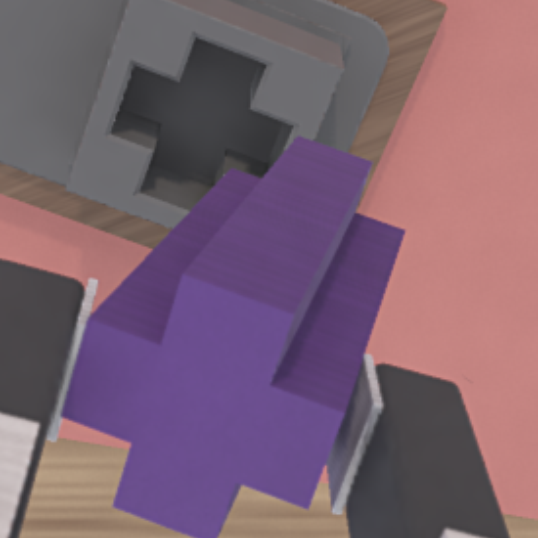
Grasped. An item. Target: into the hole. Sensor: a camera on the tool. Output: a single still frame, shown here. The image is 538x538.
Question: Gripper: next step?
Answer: Swing the item's back end 11° to the right and 4° further from the camera, pivoting on its tip. Roll it 4° clockwise, as seen from its back end. Shift the item 22.1 mm to the left and 8.4 mm nearer to the camera. Then slide it straight in.
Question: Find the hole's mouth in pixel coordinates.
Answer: (201, 131)
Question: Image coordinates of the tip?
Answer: (306, 234)
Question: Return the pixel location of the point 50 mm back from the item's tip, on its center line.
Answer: (256, 318)
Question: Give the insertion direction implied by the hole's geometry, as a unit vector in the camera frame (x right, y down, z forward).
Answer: [0.02, -0.44, 0.90]
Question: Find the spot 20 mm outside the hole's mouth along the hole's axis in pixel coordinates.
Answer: (196, 158)
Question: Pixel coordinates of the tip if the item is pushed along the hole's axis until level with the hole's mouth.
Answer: (302, 174)
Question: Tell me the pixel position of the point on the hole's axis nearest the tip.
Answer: (191, 186)
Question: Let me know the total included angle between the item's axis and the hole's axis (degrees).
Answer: 11°
